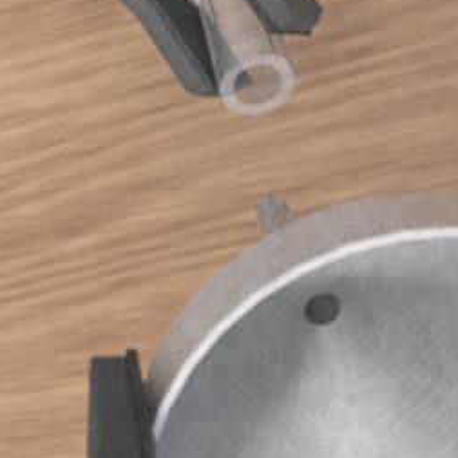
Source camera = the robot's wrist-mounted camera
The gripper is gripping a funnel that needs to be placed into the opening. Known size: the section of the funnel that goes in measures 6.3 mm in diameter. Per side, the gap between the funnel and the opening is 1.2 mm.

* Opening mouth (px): (257, 85)
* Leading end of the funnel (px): (271, 210)
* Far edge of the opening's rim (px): (262, 103)
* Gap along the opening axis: 30.8 mm
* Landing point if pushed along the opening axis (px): (237, 85)
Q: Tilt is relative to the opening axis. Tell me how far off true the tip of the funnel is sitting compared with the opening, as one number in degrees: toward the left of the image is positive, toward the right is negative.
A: 4.9°
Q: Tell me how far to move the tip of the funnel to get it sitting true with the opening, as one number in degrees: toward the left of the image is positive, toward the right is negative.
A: -4.9°
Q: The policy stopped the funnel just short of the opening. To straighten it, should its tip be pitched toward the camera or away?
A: Its tip should be pitched toward the camera.
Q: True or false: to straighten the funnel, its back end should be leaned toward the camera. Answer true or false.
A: false
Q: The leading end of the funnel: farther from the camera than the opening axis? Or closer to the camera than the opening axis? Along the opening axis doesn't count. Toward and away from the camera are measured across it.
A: Closer
